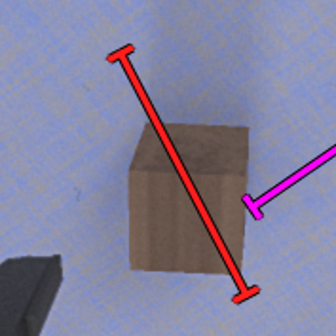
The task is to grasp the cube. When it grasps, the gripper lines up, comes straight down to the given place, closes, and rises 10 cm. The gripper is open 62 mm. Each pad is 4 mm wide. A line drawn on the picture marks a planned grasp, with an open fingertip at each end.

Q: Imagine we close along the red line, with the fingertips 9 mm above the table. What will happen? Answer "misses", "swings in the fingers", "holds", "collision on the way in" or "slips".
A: holds
